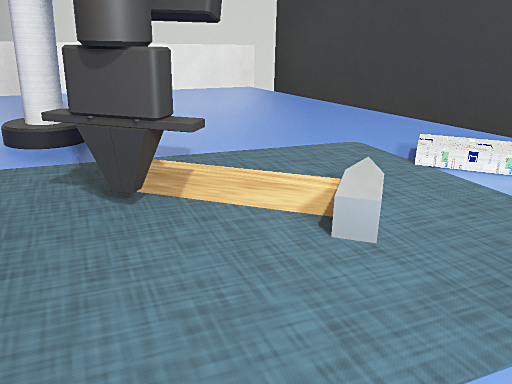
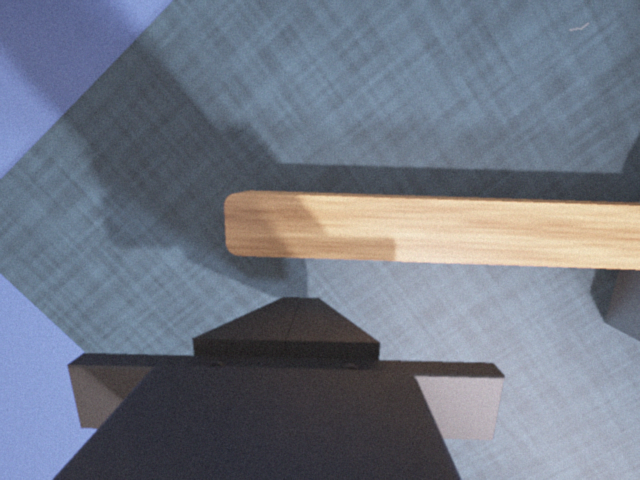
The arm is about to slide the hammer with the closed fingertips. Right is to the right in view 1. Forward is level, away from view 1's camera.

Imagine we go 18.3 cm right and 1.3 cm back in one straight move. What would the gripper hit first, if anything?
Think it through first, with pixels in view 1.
Path of the gripper's tip: (127, 190) to (391, 201)
Height above the table: 1.0 cm to 1.0 cm
After 8.5 cm, a finger hits the hammer at (266, 181).
Answer: The hammer
